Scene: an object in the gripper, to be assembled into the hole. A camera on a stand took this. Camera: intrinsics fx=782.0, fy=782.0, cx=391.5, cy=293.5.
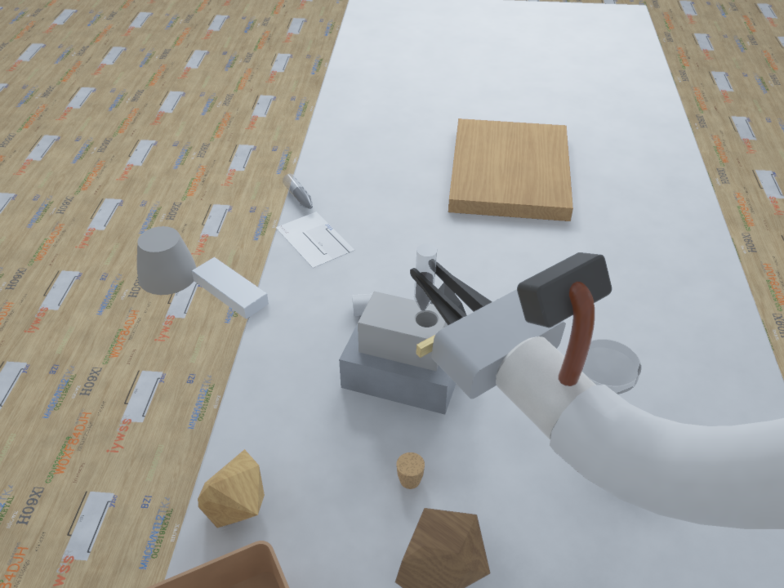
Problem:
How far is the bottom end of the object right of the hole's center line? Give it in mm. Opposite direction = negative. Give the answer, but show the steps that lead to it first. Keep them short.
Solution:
Leading end at [422, 309], hole at [426, 318]
Gap along the axis ≈ 14.2 mm
Pushed straight in, it lands at [422, 321]
Its miss has a component of 4.4 px left
Scale that way ≈ 1.14 px/mm
Offset = 4.4 / 1.14 = 3.9 mm
=> -3.9
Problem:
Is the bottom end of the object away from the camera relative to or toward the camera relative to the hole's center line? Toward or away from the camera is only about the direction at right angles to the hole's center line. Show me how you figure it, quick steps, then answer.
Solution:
Leading end at [422, 309], hole at [426, 318]
Gap along the axis ≈ 14.2 mm
Pushed straight in, it lands at [422, 321]
Its miss has a component of 3.1 px toward the camera
Scale that way ≈ 0.8 px/mm
Offset = 3.1 / 0.8 = 3.9 mm
=> toward
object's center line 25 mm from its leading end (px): [424, 288]
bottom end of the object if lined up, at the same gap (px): [427, 307]
